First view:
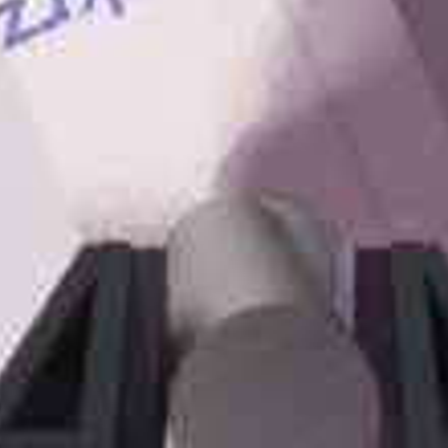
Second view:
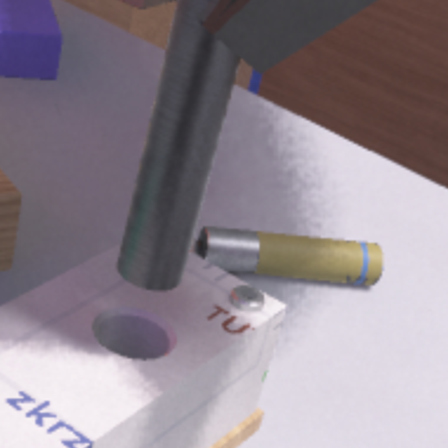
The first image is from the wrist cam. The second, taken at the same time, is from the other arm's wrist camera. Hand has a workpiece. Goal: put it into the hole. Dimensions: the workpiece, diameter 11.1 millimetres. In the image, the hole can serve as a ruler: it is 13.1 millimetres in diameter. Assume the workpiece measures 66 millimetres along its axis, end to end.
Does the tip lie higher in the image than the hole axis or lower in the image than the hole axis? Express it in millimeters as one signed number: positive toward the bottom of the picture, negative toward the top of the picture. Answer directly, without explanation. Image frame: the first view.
-2

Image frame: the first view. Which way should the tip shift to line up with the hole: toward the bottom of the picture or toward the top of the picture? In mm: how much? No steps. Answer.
2 mm down

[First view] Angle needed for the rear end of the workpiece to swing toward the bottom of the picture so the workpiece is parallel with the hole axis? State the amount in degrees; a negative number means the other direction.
-1

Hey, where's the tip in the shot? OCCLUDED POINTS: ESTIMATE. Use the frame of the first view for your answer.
(229, 267)

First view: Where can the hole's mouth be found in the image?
(266, 278)

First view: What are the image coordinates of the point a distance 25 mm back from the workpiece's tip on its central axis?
(242, 309)

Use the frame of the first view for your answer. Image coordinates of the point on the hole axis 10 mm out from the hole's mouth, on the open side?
(273, 289)

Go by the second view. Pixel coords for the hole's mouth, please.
(134, 332)

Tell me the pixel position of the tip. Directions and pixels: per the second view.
(149, 271)

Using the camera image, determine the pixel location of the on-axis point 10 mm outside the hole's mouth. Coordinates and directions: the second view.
(144, 286)

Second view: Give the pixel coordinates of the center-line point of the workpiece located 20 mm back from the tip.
(175, 166)

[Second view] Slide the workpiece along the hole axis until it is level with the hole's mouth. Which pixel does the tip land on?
(133, 348)

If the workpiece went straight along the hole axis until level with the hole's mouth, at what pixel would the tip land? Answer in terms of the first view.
(221, 250)
